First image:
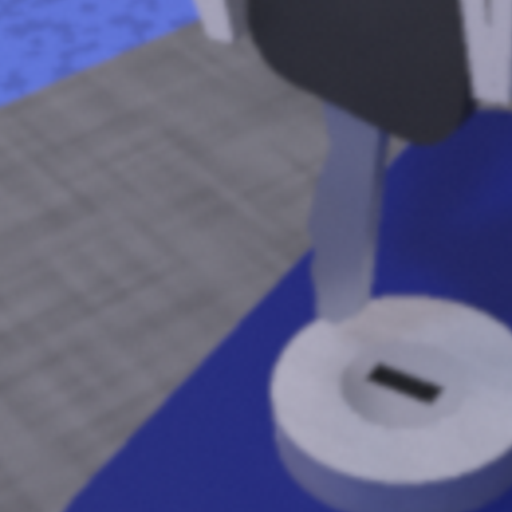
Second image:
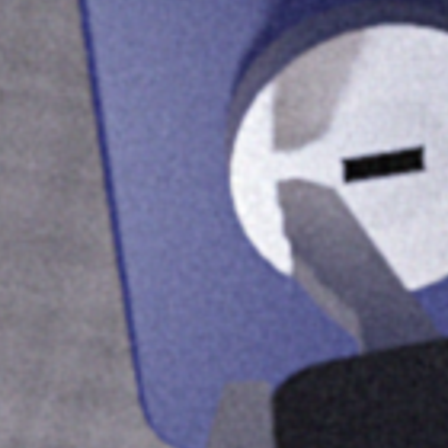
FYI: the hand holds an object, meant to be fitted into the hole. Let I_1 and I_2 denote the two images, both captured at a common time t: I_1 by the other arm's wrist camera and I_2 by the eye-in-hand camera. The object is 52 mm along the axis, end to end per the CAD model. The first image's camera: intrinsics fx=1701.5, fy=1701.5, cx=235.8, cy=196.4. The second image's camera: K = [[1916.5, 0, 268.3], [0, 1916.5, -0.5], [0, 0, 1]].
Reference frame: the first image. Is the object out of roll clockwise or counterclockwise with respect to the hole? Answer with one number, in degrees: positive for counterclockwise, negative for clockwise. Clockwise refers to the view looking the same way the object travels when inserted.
-4
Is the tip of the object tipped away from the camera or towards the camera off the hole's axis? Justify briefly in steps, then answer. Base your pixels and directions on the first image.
If it were straight, the object would be seen about 49° from end-on
It's seen about 44° from end-on
Its rear end leans 49 - 44 = 5° towards the camera, so its tip points away from the camera
=> away
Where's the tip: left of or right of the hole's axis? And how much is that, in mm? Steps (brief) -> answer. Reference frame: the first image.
Tip at (331, 314), hole at (404, 384)
Gap along the axis ≈ 4.1 mm
Pushed straight in, it lands at (333, 344)
Its miss has a component of 69.1 px left
Scale that way ≈ 9.75 px/mm
Offset = 69.1 / 9.75 = 7.1 mm
=> left, 7.1 mm
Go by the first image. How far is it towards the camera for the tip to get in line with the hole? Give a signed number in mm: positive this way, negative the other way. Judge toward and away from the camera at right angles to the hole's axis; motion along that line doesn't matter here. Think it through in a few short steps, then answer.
The first image: tip at (331, 314), hole at (404, 384)
The second image: tip at (285, 188), hole at (383, 164)
Let g be the gap along the axis, d the offset away from the first image's camera, and s the offset to the right in the first image
s ≈ -7.1 mm
In the first image it looks 7.2 mm out along the axis: 0.72 g + 0.69 d + 0.02 s = 7.2
In the second image it looks -1.5 mm out along the axis: 0.51 g - 0.83 d - 0.23 s = -1.5
Solving: g = 4.1 mm, d = 6.3 mm
=> 6.3
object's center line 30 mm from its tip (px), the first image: (356, 86)
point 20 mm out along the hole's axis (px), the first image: (399, 229)
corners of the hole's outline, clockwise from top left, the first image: (378, 362), (445, 388), (431, 406), (364, 379)
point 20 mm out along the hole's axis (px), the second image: (436, 283)
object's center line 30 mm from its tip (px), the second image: (412, 378)
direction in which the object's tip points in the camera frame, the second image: [-0.30, -0.37, 0.88]
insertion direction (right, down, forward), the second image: [-0.16, -0.39, 0.91]
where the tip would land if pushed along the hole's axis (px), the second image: (278, 166)
